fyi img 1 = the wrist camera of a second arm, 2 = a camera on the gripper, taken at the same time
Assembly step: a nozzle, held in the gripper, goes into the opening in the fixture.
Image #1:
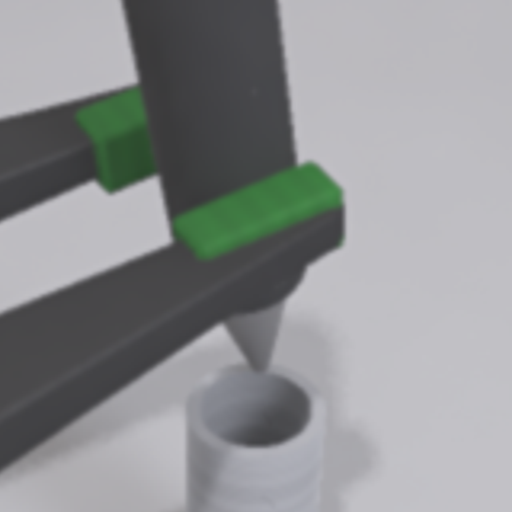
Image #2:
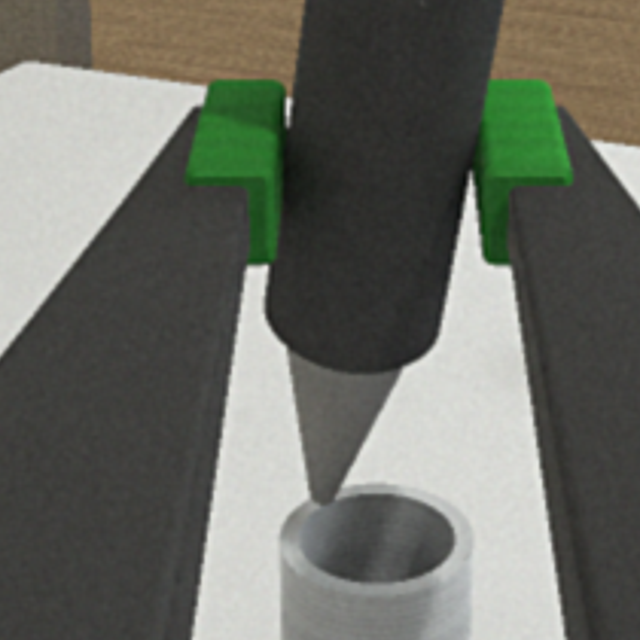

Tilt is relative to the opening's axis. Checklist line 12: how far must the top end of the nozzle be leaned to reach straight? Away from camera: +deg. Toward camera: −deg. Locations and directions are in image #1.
13°
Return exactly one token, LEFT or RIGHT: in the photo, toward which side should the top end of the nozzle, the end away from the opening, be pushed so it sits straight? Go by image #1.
RIGHT
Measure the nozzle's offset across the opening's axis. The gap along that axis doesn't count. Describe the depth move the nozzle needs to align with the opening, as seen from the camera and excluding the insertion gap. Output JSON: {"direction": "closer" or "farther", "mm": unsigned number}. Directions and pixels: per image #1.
{"direction": "closer", "mm": 5}
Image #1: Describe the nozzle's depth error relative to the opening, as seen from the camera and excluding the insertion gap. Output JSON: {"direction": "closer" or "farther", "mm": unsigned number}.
{"direction": "farther", "mm": 5}
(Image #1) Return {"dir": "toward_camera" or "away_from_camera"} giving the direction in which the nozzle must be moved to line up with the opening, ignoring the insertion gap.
{"dir": "toward_camera"}
